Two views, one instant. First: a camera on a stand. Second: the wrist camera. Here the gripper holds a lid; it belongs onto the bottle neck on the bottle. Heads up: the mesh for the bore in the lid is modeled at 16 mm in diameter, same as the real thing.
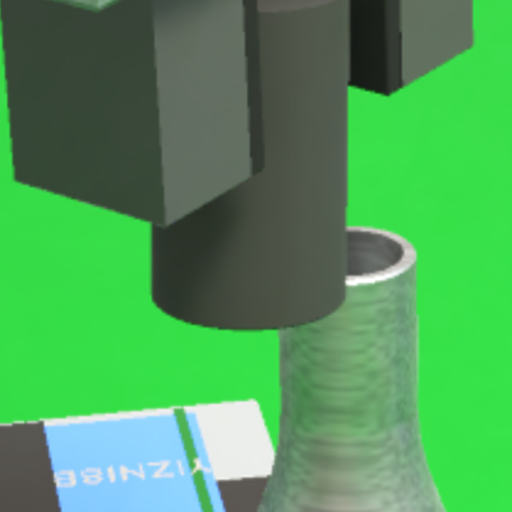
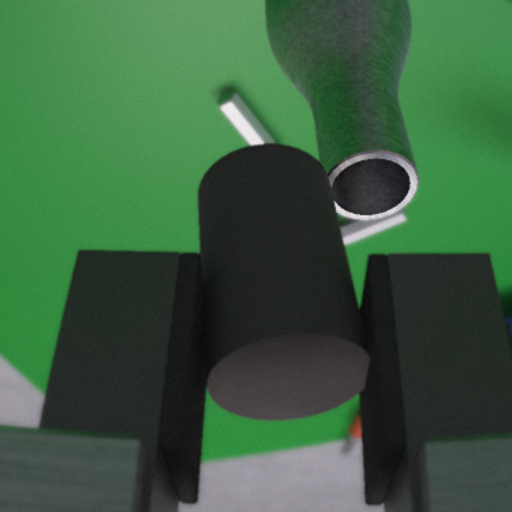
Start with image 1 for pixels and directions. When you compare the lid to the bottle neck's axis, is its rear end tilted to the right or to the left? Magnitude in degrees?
1 degree right
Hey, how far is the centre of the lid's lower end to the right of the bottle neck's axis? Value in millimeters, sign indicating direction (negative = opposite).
-9.8
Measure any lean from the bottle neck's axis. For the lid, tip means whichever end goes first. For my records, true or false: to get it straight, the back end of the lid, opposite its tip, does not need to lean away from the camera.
True
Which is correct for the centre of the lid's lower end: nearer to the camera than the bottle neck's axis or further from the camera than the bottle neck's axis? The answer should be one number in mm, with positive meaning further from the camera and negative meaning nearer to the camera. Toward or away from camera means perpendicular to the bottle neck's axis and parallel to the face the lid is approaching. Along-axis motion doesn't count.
-12.2
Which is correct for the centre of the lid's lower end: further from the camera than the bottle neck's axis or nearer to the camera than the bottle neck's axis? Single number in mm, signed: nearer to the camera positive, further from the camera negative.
12.2
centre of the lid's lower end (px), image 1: (248, 297)
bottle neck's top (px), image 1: (346, 252)
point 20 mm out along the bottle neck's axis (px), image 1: (343, 67)
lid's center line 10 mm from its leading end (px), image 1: (248, 199)
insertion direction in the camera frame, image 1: [0.00, 0.92, 0.38]
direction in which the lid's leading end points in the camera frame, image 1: [-0.02, 0.95, 0.32]
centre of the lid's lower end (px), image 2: (264, 193)
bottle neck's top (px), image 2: (371, 187)
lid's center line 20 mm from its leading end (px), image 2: (279, 304)
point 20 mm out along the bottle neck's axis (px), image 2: (391, 298)
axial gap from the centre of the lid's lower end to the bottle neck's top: 0.9 mm
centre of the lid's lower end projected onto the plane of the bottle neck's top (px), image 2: (263, 189)
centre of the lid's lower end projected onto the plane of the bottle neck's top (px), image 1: (249, 305)
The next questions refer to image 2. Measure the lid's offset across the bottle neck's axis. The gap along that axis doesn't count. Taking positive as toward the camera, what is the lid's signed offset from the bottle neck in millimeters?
+2.2 mm
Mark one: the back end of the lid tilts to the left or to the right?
right
